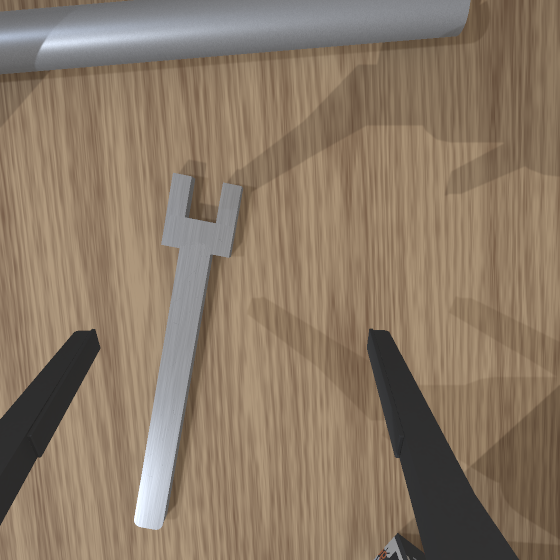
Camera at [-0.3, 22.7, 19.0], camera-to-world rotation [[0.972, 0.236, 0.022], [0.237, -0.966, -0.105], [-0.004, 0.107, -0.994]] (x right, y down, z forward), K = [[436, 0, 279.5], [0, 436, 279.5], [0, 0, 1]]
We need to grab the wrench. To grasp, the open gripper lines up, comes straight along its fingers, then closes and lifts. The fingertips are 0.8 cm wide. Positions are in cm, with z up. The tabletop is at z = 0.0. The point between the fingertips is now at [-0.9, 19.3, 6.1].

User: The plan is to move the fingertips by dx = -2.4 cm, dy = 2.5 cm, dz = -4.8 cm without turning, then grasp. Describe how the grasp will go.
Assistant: The fingers miss it, and close on air.
